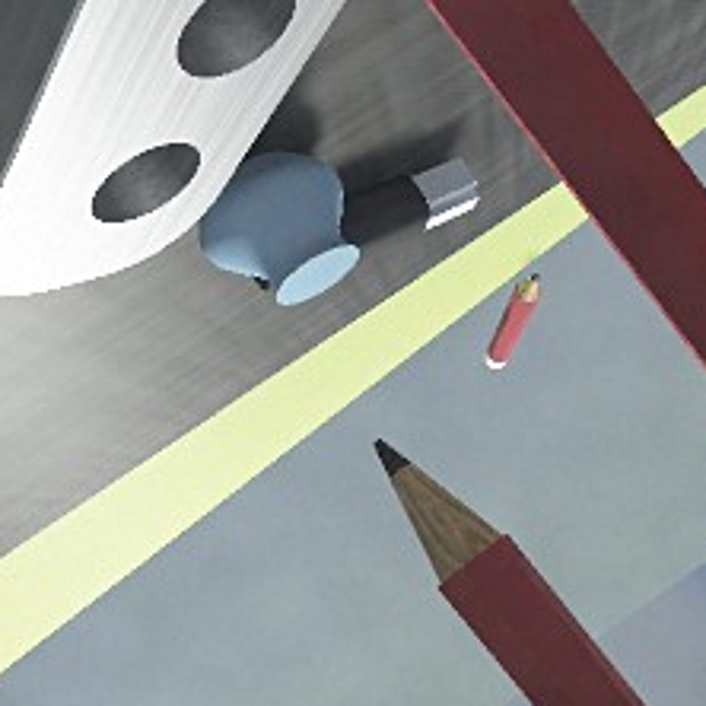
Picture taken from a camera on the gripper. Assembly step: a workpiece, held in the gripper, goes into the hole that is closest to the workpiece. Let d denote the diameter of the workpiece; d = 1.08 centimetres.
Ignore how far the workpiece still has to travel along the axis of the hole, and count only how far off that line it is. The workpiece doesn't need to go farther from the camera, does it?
Yes, it does.

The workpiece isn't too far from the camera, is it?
No, it isn't.

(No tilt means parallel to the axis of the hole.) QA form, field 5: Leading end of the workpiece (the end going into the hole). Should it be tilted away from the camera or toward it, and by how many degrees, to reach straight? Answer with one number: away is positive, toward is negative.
-4°

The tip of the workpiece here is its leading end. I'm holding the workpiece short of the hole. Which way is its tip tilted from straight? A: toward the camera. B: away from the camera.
B

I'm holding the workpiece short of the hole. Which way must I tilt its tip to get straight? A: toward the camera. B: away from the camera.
A

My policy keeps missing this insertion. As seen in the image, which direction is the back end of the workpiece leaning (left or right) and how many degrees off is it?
Left, 2 degrees
